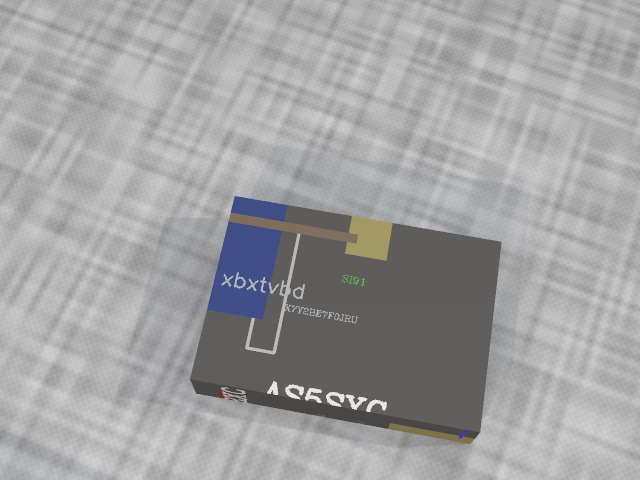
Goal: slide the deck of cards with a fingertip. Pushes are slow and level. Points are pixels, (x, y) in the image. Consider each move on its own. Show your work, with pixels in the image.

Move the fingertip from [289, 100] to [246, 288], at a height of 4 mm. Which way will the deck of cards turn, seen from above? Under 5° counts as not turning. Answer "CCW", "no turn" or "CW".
Center of mass: [349, 317]
Looking along the push, its line passes 37 mm right of the center of mass.
Pushing on the right turns it counterclockwise.
Answer: CCW

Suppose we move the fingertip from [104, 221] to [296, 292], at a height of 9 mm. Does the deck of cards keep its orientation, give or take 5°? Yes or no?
Center of mass: [349, 317]
Looking along the push, its line passes 1 mm left of the center of mass.
That leaves almost no lever to turn it.
Answer: Yes
